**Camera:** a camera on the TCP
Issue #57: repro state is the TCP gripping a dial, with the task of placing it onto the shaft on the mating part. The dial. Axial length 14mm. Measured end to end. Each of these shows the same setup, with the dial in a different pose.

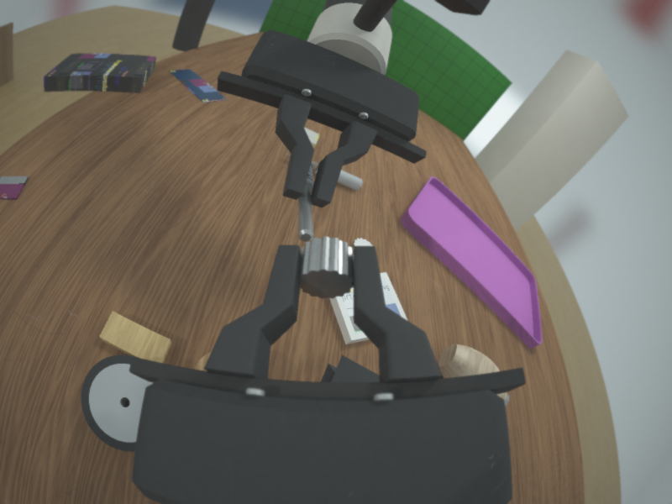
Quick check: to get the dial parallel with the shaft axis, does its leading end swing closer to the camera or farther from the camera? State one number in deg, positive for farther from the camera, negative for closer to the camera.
10
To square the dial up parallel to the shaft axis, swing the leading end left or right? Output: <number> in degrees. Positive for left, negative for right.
7
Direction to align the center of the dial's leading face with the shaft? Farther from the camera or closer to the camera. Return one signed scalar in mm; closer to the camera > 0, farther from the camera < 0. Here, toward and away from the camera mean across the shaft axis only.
-1.5
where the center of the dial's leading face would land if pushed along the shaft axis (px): (324, 233)

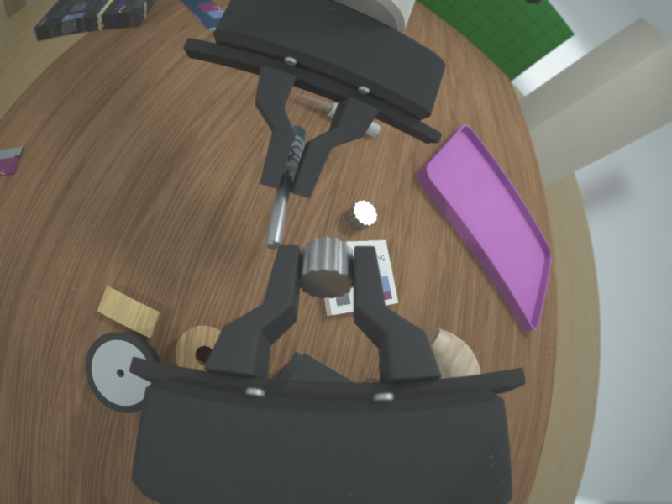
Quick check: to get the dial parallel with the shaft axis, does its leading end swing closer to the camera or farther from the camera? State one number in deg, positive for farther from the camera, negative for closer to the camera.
-9
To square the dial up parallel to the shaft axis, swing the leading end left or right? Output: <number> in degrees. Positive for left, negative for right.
0
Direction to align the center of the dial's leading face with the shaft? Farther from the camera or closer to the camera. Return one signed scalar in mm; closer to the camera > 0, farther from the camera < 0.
-3.9
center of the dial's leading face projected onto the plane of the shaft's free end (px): (327, 249)

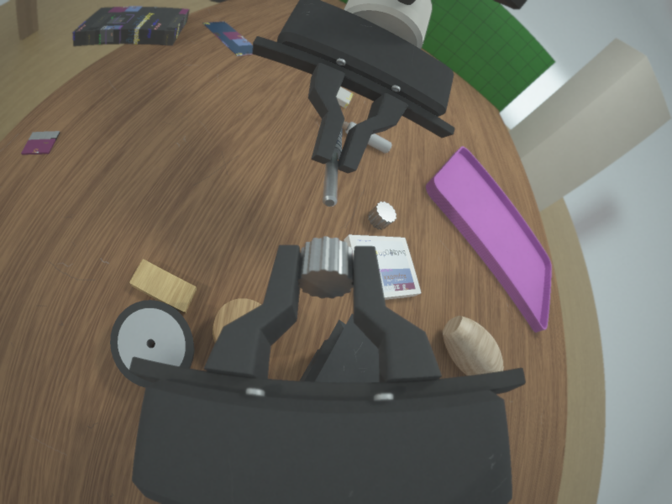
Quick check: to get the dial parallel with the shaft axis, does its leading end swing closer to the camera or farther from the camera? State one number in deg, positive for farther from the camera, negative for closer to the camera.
0
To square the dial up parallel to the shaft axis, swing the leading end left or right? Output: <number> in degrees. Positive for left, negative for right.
0
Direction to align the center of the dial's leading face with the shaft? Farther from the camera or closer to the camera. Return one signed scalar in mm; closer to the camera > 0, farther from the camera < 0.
0.0
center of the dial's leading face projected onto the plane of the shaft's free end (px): (329, 202)

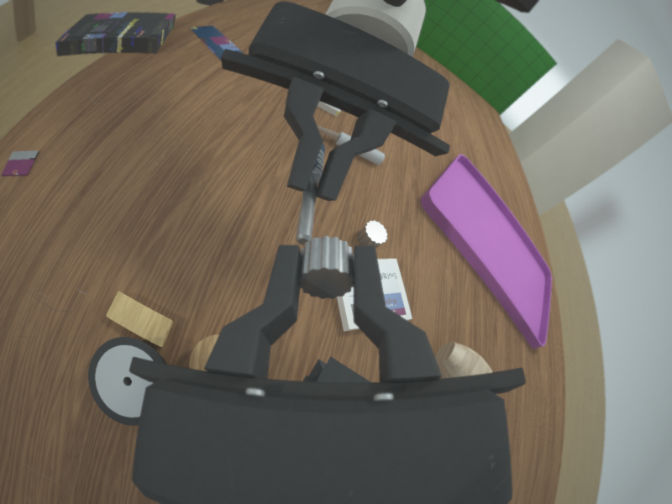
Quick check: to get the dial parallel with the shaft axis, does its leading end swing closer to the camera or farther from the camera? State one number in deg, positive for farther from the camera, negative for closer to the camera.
-2
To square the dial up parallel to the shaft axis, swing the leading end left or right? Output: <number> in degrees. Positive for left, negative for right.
-1
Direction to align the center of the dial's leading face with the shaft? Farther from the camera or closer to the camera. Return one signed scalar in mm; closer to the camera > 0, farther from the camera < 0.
-2.4
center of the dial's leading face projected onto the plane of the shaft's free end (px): (327, 239)

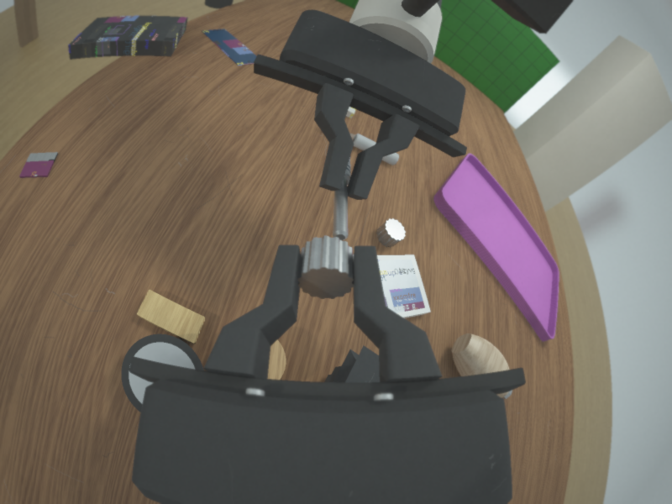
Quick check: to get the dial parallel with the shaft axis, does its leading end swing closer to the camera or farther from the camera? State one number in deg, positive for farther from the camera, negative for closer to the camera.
-3
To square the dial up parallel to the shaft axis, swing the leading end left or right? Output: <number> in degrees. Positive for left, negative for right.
0
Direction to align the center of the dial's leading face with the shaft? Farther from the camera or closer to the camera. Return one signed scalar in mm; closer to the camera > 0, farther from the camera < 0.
-6.9
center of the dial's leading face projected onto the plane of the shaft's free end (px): (328, 226)
